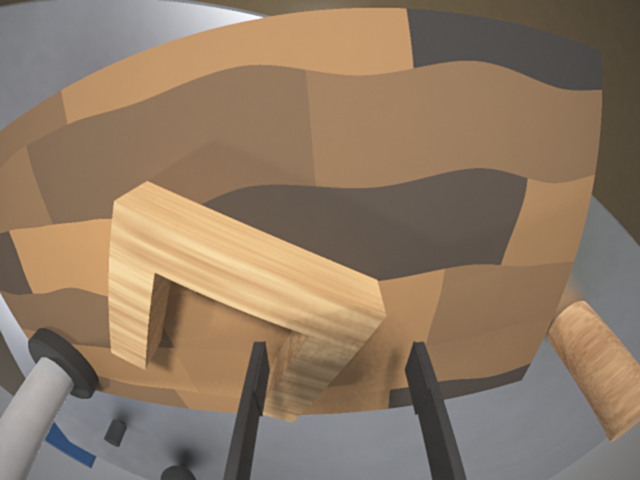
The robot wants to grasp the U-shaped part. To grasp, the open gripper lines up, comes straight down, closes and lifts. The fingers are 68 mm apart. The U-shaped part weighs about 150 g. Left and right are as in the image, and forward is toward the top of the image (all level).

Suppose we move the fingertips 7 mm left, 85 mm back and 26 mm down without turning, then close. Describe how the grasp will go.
A finger hits the U-shaped part on the way in.
